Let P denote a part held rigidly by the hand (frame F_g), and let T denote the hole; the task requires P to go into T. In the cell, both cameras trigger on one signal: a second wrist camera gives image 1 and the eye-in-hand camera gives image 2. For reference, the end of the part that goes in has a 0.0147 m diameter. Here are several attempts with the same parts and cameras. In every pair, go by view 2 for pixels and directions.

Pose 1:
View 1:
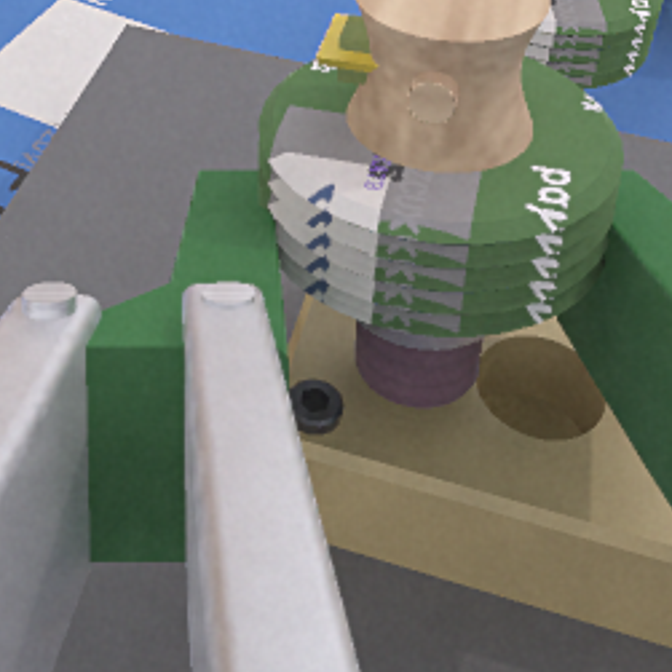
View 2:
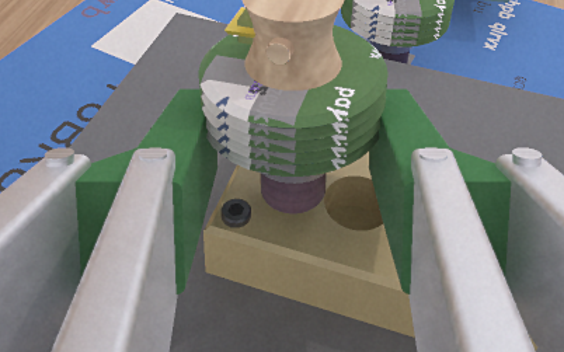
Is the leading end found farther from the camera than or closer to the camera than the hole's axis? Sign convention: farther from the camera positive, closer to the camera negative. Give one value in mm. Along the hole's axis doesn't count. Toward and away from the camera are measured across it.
0.1

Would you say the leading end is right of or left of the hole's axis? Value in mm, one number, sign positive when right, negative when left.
-14.8

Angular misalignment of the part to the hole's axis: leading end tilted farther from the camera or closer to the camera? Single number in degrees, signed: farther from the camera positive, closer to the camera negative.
-6.1

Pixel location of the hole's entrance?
(357, 202)

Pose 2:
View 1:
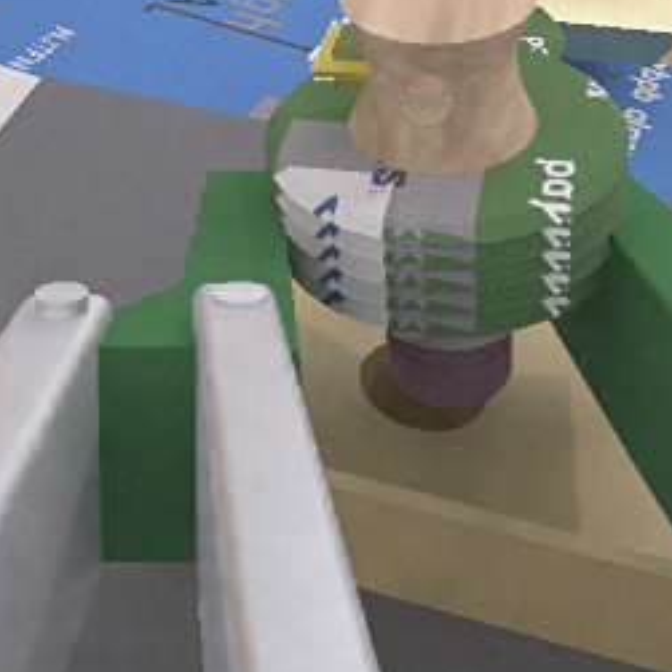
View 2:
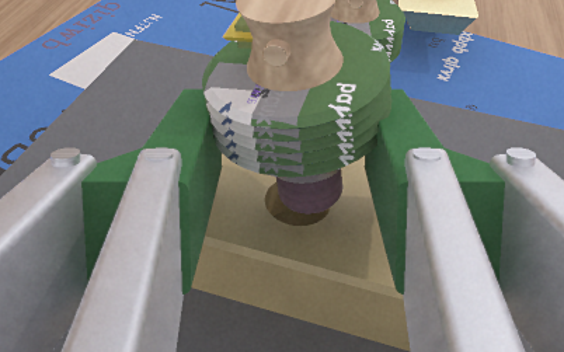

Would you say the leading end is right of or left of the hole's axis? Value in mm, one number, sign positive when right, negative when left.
2.7

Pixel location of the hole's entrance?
(297, 200)

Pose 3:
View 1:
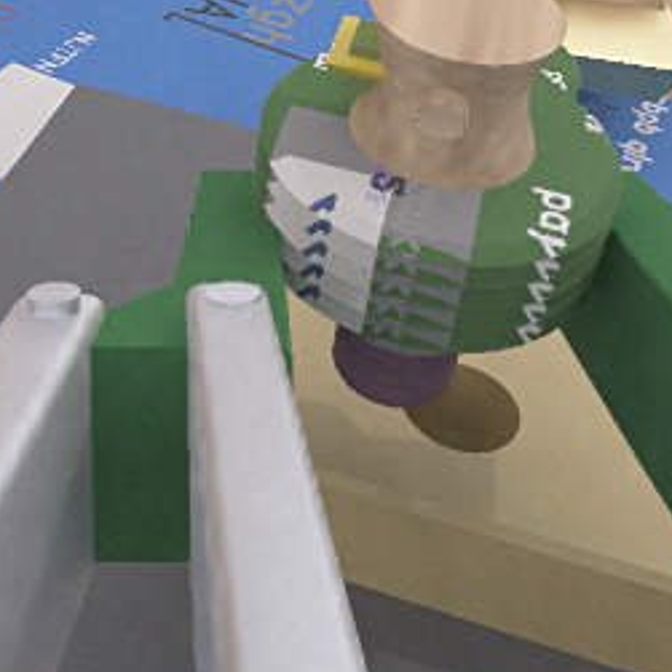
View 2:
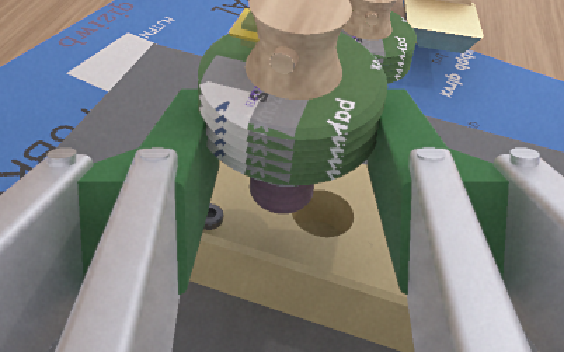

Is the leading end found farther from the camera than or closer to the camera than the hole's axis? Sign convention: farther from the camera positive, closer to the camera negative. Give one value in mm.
-6.1

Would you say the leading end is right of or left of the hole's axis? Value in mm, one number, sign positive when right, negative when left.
-10.5

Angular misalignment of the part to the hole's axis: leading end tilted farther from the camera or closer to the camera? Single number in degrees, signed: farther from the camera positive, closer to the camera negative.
3.2

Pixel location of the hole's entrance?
(322, 212)
